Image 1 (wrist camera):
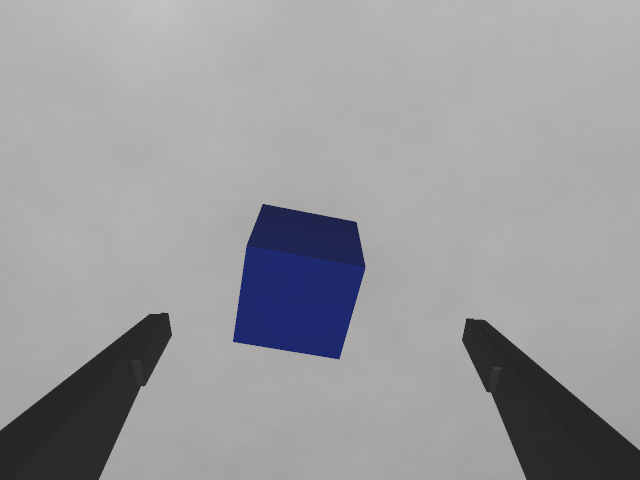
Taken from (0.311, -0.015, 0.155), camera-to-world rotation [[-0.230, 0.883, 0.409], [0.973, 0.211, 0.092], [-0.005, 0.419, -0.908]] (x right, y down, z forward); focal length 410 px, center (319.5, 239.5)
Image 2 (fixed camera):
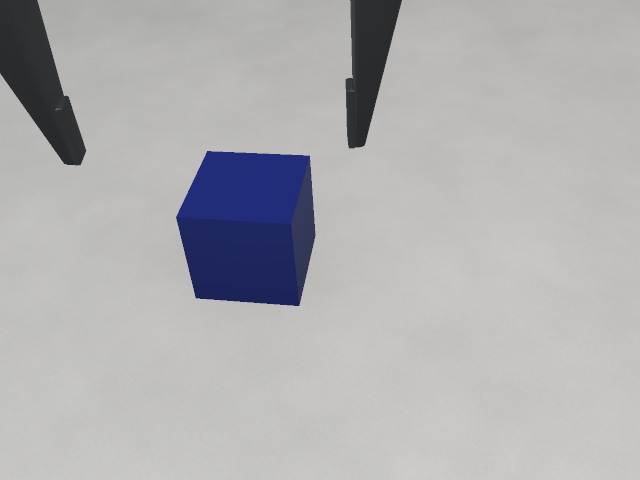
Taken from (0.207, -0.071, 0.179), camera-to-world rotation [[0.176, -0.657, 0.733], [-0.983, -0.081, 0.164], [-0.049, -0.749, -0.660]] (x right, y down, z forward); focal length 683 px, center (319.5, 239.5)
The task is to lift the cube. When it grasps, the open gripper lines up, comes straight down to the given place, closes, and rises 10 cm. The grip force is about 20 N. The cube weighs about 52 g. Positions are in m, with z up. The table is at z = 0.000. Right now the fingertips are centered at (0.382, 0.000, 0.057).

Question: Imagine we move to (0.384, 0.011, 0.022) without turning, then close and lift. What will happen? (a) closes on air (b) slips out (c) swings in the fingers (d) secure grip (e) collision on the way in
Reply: d
